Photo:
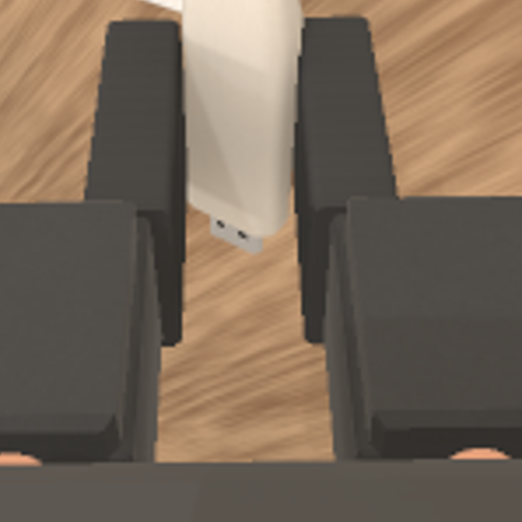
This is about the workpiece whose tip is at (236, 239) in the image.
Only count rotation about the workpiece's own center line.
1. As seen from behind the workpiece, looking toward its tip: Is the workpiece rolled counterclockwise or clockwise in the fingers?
Clockwise
